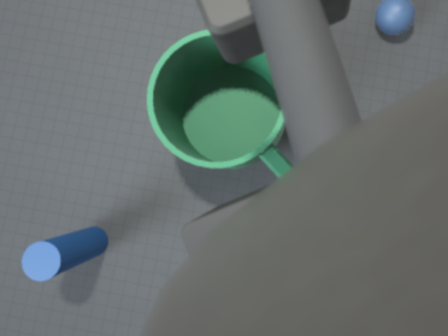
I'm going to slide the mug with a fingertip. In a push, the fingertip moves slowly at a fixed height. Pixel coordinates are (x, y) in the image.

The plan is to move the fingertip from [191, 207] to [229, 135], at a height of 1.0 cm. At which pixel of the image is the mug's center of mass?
[232, 115]

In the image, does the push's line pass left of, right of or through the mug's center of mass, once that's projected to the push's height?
Through it

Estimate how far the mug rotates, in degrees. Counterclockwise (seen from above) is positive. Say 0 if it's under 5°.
0
